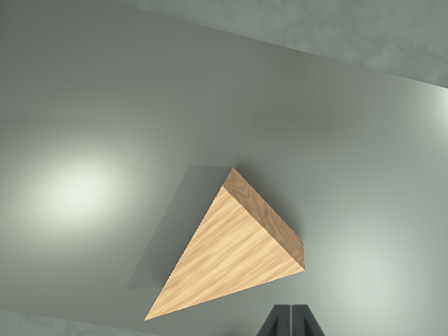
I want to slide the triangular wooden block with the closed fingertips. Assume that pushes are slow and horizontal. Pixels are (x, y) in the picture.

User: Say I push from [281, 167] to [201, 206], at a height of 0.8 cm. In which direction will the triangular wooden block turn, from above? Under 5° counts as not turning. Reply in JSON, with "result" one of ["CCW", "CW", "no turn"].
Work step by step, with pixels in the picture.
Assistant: In the picture, it goes mostly left.
The center of mass is at [226, 249]. Projected to the push's height, it's at [229, 242].
The push's line passes above the center of mass.
Pushing left, above the center of mass, turns it counterclockwise.
Answer: {"result": "CCW"}
